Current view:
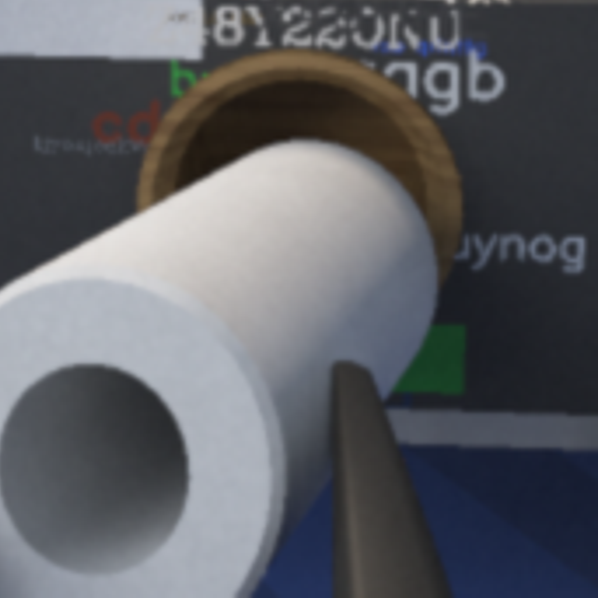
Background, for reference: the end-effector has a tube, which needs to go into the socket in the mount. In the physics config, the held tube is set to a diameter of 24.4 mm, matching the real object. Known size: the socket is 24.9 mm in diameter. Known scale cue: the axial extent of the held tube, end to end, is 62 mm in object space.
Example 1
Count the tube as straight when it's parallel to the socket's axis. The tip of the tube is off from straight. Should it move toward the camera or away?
toward
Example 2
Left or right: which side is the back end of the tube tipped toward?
Left
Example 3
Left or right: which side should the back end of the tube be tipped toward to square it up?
Right
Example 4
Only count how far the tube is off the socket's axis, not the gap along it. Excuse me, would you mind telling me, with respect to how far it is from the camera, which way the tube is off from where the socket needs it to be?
Too far from the camera
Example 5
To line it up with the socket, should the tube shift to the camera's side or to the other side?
the camera's side
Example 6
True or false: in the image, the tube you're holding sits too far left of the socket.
False
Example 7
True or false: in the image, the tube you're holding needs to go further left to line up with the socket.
True
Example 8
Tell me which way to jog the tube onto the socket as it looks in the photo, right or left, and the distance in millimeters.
Left, 1.8 millimeters
